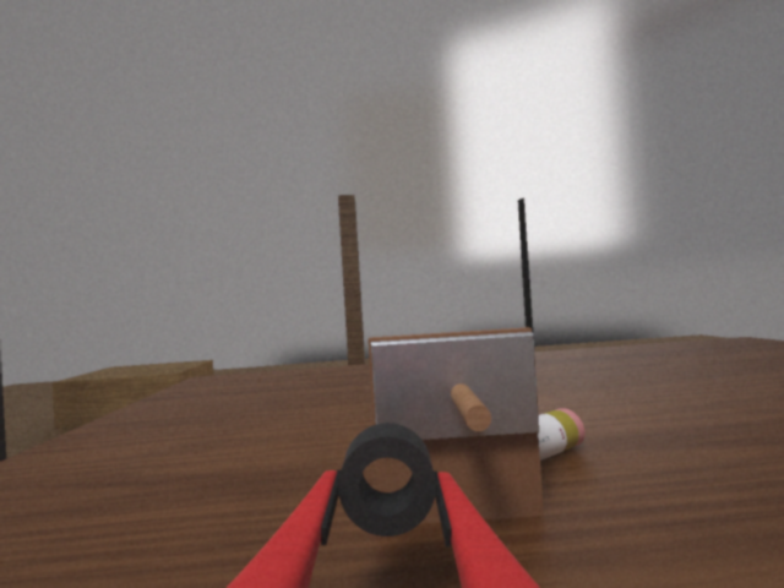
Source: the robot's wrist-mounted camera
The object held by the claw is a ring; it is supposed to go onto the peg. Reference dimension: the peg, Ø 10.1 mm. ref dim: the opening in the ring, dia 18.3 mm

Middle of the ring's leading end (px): [387, 466]
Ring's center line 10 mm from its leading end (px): [387, 480]
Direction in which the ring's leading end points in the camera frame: [-0.01, 0.04, 1.00]
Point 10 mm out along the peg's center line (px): [485, 427]
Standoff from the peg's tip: 0.89 cm
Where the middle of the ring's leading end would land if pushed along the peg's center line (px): [387, 455]
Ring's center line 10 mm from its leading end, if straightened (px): [387, 481]

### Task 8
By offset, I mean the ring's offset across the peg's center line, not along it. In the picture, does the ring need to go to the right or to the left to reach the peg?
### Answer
It needs to go to the right.

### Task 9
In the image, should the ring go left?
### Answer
No

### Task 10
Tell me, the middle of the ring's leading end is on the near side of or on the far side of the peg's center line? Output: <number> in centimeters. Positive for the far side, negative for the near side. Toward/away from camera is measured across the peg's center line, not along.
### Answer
0.34

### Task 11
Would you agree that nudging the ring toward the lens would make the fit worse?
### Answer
No
